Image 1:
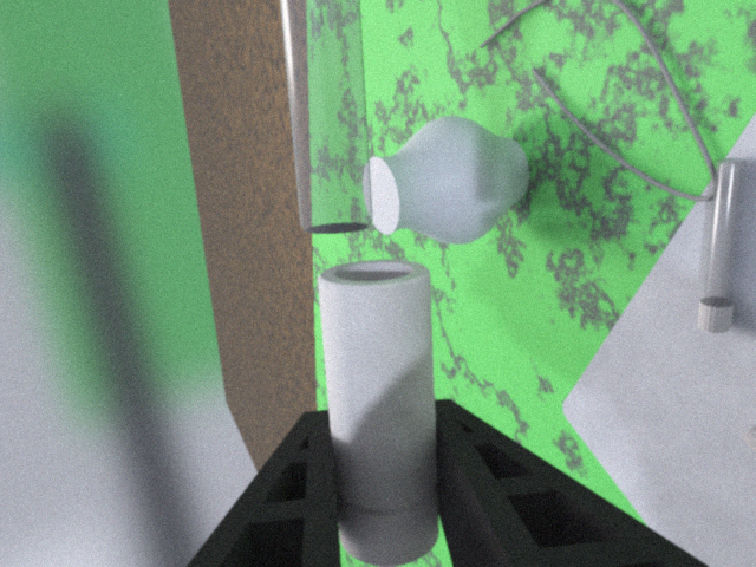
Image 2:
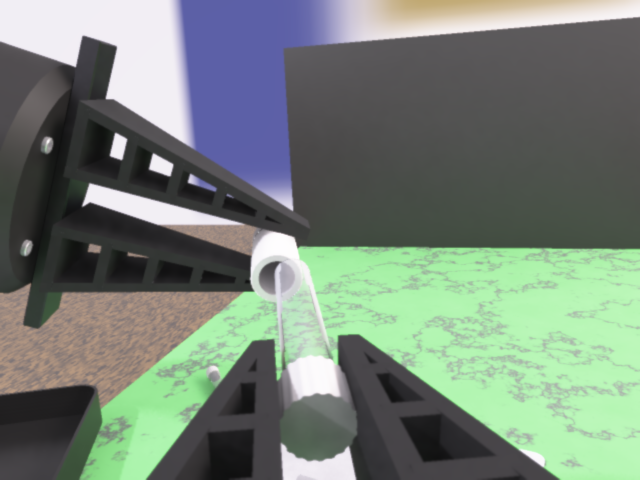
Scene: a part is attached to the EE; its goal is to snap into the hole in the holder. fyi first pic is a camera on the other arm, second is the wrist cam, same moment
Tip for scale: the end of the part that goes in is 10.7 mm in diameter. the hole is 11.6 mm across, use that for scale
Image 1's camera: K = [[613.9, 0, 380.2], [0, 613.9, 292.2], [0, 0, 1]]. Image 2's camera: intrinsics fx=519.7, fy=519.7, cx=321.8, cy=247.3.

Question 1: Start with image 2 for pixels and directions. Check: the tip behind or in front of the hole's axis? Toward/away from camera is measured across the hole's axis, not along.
in front
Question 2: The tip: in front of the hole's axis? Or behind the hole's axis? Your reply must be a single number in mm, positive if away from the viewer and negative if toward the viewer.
-3
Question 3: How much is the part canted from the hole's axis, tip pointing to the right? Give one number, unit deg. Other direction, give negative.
0
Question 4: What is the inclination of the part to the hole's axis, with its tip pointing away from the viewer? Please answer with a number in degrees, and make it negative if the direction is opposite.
0
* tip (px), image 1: [337, 228]
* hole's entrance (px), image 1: [373, 271]
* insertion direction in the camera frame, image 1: [0.06, 0.96, 0.27]
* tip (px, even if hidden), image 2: [292, 274]
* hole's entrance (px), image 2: [276, 278]
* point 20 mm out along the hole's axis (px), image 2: [279, 303]
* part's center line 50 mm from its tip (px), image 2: [305, 353]
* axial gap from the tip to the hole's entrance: 6 mm
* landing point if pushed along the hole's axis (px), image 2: [291, 267]
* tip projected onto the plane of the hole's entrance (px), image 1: [340, 268]
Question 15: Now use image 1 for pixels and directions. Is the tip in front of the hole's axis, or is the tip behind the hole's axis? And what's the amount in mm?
behind, 3 mm
